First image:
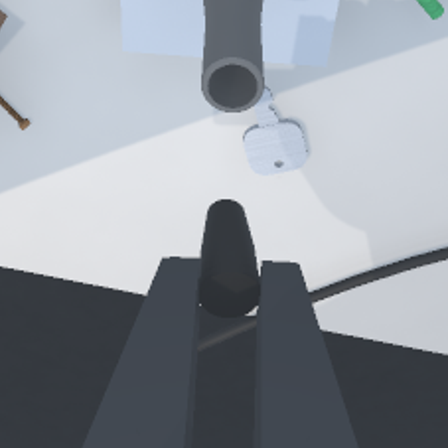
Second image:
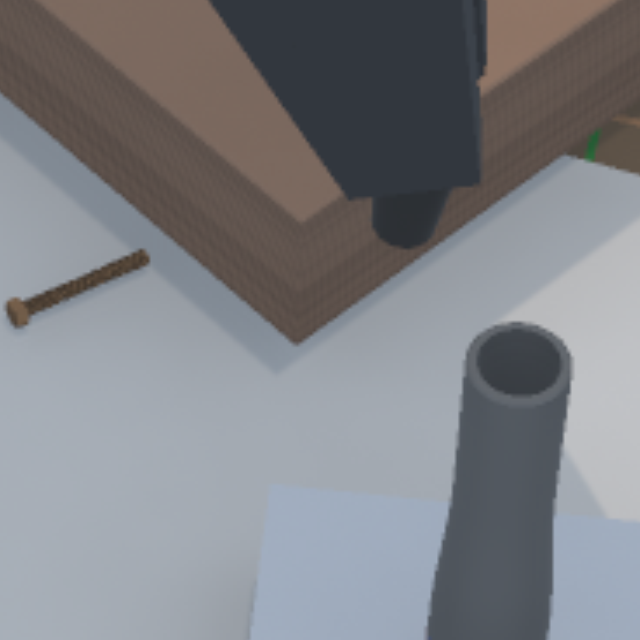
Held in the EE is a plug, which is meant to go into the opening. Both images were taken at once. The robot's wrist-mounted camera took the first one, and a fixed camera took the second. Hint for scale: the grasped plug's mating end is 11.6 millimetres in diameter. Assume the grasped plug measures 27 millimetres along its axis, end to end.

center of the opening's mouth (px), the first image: (232, 86)
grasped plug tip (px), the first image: (225, 214)
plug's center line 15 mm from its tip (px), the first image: (228, 257)
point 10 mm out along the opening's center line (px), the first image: (232, 110)
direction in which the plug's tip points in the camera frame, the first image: [-0.05, -0.61, 0.79]
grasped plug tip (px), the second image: (403, 222)
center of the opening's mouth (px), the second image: (519, 362)
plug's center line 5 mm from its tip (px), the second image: (408, 198)
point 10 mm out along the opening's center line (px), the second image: (524, 315)
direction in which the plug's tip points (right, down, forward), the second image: [-0.13, 0.41, 0.90]
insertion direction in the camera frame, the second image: [-0.04, 0.45, 0.89]
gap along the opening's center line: 26.0 mm
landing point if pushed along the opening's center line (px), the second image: (394, 349)
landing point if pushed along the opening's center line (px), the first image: (226, 146)
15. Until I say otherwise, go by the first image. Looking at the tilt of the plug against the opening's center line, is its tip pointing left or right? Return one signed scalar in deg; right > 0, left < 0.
-2.4
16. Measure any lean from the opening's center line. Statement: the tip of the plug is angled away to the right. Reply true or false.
false
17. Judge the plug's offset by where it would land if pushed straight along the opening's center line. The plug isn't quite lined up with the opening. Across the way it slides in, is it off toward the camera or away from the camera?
away
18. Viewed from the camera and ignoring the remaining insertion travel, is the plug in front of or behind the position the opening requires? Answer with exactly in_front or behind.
behind
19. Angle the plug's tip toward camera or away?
toward
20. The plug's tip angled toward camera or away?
away
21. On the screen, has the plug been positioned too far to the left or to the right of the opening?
It has been positioned too far to the left.
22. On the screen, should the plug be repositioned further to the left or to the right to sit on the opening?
It should be repositioned further to the right.
